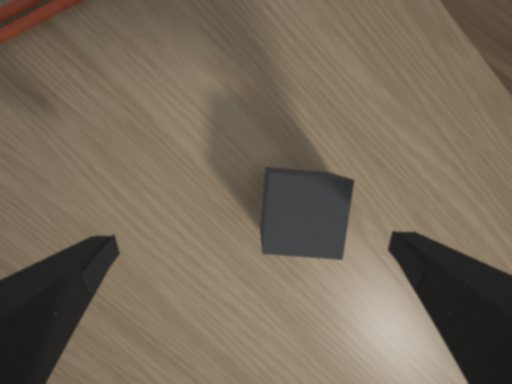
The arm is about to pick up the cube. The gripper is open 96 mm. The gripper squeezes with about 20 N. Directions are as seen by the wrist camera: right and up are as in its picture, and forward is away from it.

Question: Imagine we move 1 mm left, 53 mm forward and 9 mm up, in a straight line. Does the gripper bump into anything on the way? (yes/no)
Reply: yes
